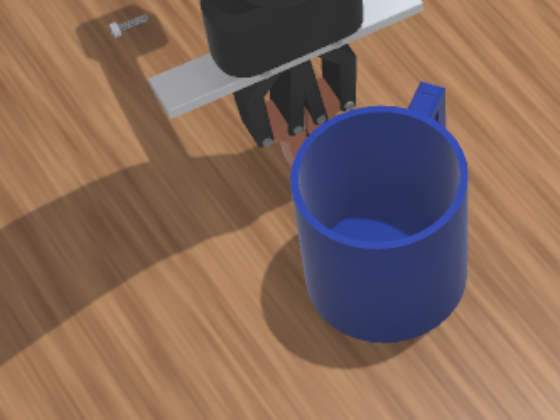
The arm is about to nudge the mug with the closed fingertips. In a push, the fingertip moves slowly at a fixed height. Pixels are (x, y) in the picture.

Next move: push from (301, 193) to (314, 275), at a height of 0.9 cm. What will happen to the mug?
It slides, and turns counterclockwise by about 25° (seen from above).
